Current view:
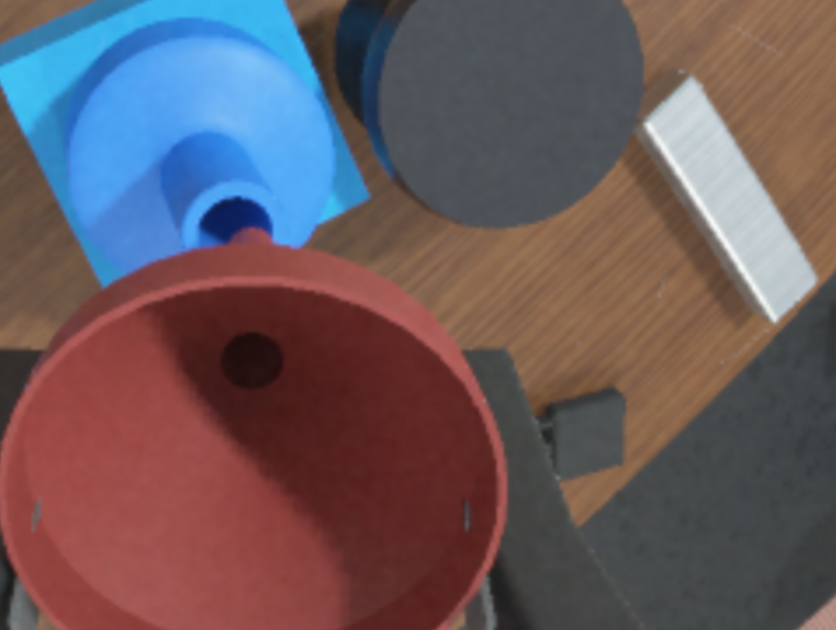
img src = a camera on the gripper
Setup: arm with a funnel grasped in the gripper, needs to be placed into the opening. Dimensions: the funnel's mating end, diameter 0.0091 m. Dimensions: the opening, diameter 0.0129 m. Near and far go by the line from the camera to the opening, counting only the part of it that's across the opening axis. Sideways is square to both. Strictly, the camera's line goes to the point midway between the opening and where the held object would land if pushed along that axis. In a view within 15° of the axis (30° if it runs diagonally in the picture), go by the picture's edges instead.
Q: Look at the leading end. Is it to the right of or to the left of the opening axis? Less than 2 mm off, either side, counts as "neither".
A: neither
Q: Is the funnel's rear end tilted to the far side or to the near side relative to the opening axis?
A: Near side
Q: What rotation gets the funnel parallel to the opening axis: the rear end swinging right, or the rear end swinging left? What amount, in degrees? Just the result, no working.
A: Right, 8°
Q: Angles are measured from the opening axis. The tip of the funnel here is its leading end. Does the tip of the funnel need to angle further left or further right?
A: Further left
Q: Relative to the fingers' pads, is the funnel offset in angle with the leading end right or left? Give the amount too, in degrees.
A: 0°
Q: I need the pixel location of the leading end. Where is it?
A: x=252, y=250
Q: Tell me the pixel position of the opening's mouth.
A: x=235, y=233
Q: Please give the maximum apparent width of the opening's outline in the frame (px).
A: 77 px
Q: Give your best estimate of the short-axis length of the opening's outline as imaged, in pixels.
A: 71 px
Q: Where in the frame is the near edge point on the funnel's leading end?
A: x=242, y=230
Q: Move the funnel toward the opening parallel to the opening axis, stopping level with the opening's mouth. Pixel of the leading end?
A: x=239, y=226
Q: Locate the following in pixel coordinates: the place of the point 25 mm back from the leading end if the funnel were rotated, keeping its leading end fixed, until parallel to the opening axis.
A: x=283, y=309
